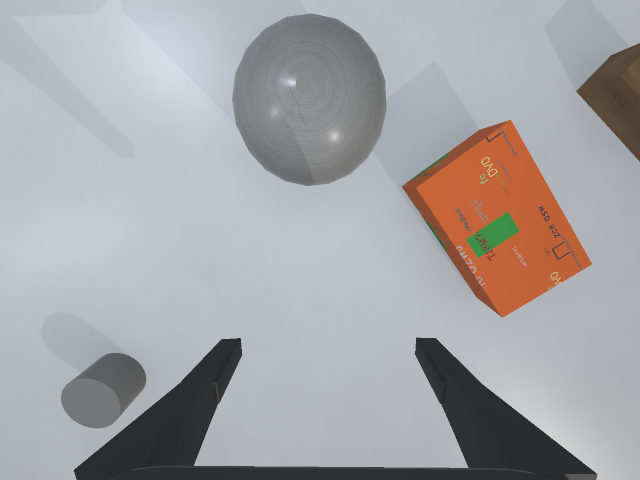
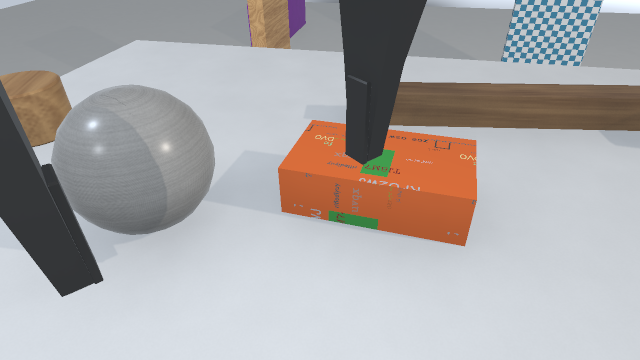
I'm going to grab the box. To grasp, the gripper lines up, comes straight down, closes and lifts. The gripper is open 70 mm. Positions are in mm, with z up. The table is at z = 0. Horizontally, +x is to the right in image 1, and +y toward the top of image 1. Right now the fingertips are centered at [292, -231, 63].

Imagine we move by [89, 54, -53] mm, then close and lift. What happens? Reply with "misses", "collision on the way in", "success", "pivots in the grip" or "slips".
collision on the way in

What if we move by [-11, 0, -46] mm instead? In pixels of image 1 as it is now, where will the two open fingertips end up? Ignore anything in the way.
[246, 297] and [368, 296]
